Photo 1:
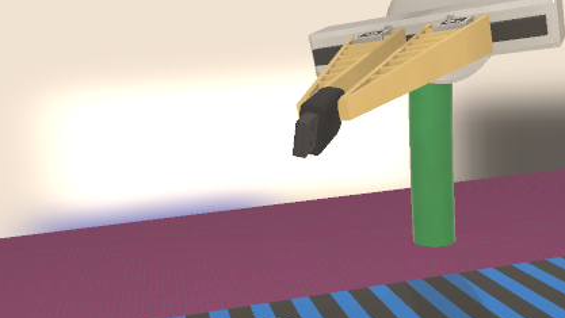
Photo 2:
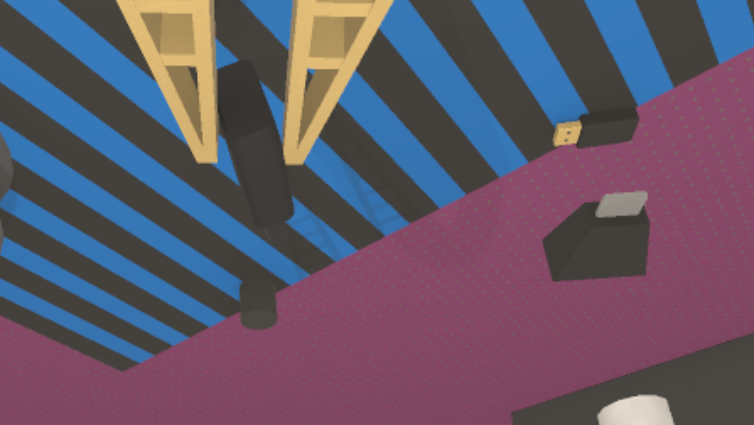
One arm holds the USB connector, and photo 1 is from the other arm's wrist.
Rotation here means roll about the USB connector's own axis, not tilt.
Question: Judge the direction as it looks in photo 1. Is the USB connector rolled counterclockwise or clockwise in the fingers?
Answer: clockwise
